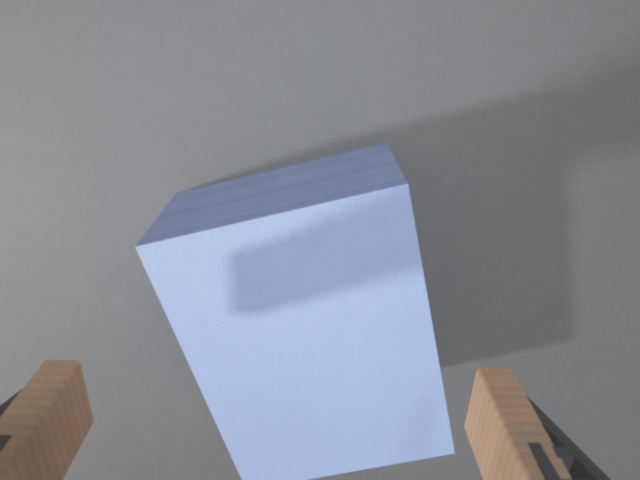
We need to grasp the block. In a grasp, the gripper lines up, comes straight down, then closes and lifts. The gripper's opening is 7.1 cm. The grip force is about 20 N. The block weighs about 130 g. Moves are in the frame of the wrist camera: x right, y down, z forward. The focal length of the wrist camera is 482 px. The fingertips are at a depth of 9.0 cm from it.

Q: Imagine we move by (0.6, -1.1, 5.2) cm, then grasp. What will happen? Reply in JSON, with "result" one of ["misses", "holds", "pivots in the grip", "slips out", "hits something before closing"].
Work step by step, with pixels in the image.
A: Open fingertips: (195, 299) and (435, 304)
Their height above the table: 0.3 cm
Way in: clear.
The fingers overlap it by 3.0 cm from their tips.
Width at the pads: 6.3 cm
Once gripped, the pads press on it about 15° from head-on.
Weight: about 130 g
Center of mass: (314, 322), 0.2 cm horizontally from the middle of where it's gripped
The pads can hold that.
Answer: {"result": "holds"}
